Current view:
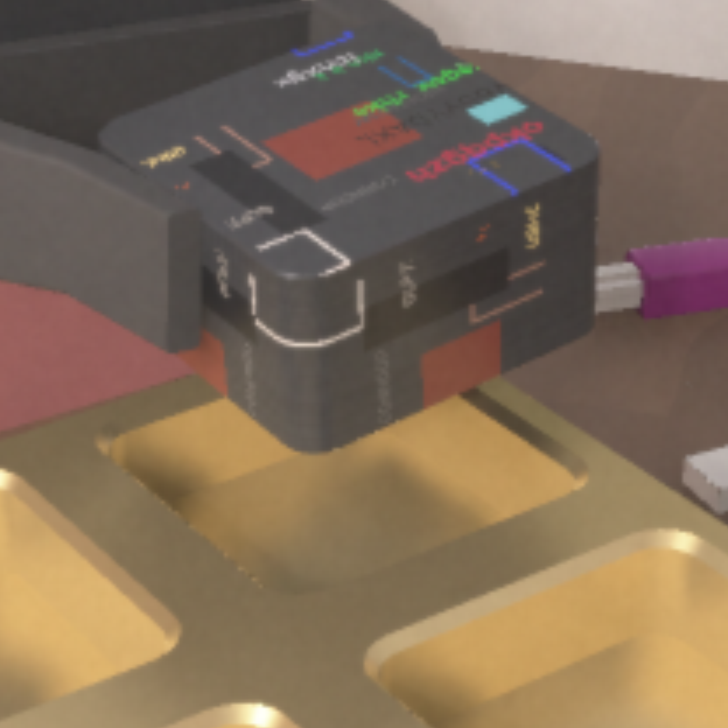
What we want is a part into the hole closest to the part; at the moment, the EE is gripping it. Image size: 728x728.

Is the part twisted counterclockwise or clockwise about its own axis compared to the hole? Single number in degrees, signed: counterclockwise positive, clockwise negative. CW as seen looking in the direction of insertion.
0
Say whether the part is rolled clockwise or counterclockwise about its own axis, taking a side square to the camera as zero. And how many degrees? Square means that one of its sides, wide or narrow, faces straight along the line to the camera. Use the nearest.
counterclockwise, 33°
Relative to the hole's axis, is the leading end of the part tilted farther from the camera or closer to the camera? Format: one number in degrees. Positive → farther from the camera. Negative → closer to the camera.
5
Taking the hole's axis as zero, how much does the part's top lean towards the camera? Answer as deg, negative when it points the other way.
5
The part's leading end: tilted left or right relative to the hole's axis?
right
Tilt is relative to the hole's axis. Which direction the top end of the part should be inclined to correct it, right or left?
It should be inclined to the right.
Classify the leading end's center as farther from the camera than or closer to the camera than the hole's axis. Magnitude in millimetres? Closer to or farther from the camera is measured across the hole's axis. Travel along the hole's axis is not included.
farther, 6 mm
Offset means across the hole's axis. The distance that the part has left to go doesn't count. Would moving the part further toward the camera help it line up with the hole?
Yes
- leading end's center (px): (354, 313)
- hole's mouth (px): (338, 453)
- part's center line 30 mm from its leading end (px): (344, 141)
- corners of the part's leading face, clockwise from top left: (108, 301), (394, 182), (610, 326), (306, 466)
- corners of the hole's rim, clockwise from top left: (94, 432), (380, 333), (592, 475), (289, 596)
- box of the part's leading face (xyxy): [108, 182, 610, 466]
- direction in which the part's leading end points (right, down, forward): [0.07, 0.72, 0.69]
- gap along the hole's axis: 22 mm
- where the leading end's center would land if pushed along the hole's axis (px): (354, 436)
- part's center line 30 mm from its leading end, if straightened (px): (353, 133)
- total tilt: 6°
